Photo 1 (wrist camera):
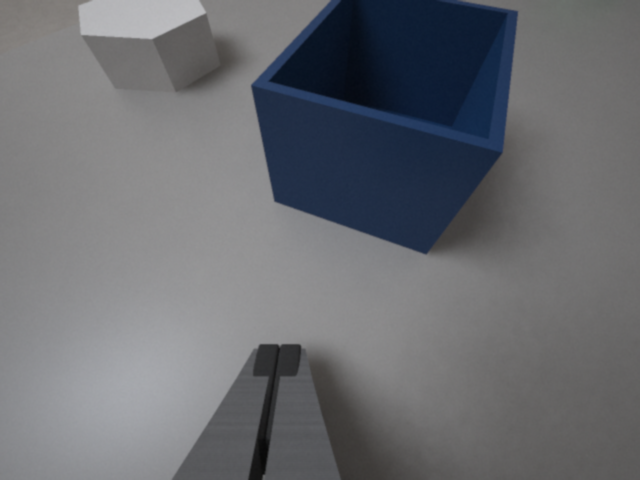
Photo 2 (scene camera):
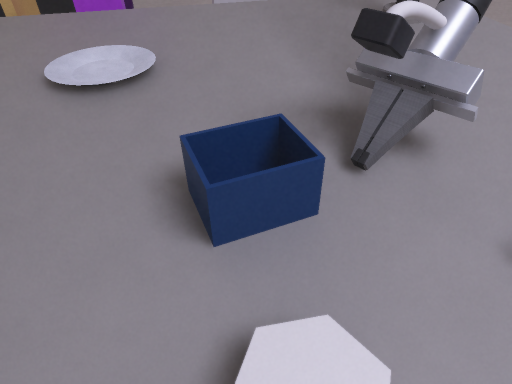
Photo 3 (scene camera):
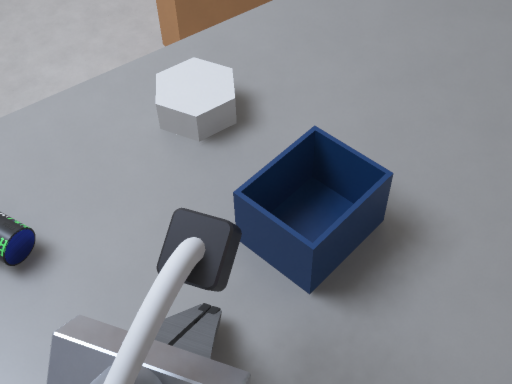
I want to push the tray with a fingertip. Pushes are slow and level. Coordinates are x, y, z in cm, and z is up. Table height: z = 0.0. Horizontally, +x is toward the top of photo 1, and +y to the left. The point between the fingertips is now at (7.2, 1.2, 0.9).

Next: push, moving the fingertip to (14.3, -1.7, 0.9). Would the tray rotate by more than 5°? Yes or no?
No

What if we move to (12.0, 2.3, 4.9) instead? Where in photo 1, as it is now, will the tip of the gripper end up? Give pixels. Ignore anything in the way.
(242, 167)
